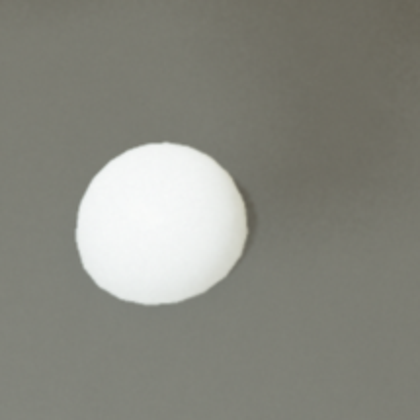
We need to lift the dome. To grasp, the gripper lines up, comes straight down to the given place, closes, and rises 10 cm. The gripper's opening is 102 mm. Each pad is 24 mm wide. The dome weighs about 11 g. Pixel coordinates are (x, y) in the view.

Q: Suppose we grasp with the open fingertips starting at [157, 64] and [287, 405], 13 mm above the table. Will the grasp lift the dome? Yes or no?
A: No
